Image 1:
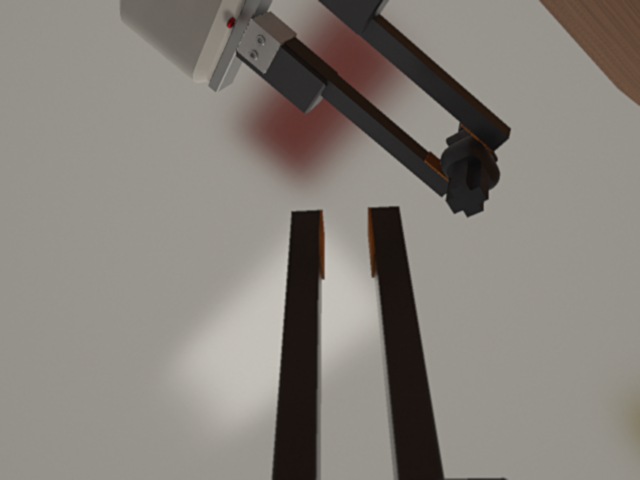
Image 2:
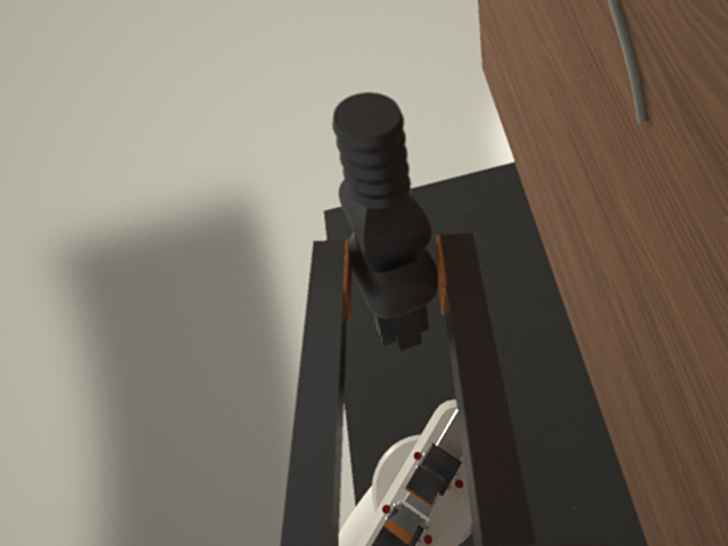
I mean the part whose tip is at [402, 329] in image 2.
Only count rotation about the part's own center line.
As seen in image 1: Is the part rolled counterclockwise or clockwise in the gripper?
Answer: clockwise
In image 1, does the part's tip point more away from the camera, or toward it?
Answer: toward
